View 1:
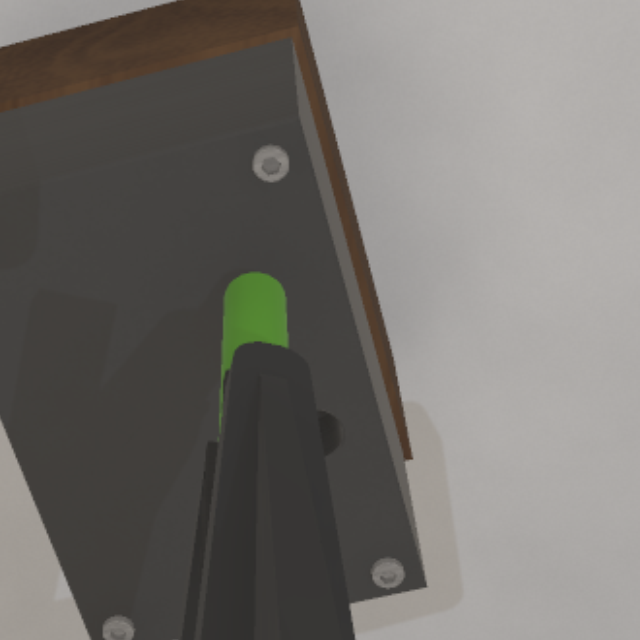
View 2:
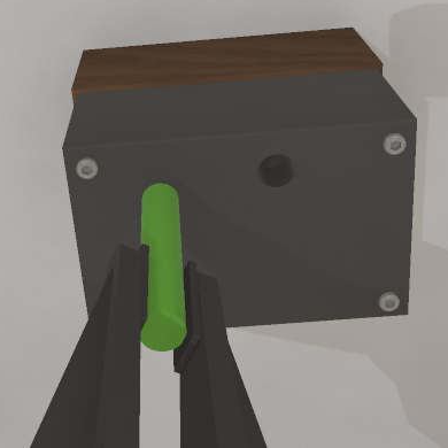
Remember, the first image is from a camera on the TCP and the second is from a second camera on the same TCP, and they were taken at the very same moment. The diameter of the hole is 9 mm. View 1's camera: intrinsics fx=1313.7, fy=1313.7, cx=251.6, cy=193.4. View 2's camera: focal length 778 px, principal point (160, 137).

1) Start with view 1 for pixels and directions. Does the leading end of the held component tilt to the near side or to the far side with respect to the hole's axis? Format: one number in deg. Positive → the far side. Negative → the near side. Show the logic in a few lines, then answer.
Leading end at (255, 299)
10 mm back along its center line: (255, 335)
If it were straight, that would be at (255, 335)
The difference has a component of 0.5 px to the far side
At about 6.49 px/mm, that's 0.5 / 6.49 = 0.1 mm
Its back end leans asin(0.1 / 10) = 1° that way, so its leading end points to the near side
So: -1

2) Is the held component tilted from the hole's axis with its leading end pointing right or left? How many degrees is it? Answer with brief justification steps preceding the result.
Leading end at (255, 299)
10 mm back along its center line: (255, 335)
If it were straight, that would be at (255, 335)
The difference has a component of 0.0 px left
At about 7.43 px/mm, that's 0.0 / 7.43 = 0.0 mm
Its back end leans asin(0.0 / 10) = 0° that way
So: 0 degrees

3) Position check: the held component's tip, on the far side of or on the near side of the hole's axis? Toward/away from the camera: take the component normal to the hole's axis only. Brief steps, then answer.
View 1: leading end at (255, 299), hole at (313, 435)
View 2: leading end at (160, 199), hole at (276, 171)
Let g be the gap along the axis, d the offset away from view 1's camera, and s the offset to the right in view 1
s ≈ -7.8 mm
In view 1 it looks -19.5 mm out along the axis: 0.56 g + 0.83 d + 0.03 s = -19.5
In view 2 it looks -28.3 mm across the axis (right is positive): 0.9 d + 0.44 s = -28.3
Solving: g = 6.5 mm, d = -27.6 mm
So: Near side
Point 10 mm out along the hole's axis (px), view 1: (316, 474)
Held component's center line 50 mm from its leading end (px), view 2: (162, 331)
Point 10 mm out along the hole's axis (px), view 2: (282, 190)
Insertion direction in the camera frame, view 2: [0.00, -0.40, 0.92]
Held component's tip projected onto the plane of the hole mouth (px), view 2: (160, 187)
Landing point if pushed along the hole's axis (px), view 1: (254, 278)
